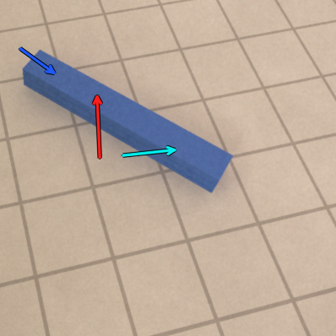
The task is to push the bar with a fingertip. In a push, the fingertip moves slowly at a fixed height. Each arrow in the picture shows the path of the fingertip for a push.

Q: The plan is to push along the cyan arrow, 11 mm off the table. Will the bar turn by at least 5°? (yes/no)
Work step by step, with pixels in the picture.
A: The push goes from [123, 155] to [174, 149].
In the picture, it goes mostly right.
The center of mass is at [121, 117].
The push's line passes below the center of mass.
Pushing right, below the center of mass, turns it counterclockwise.
Answer: yes
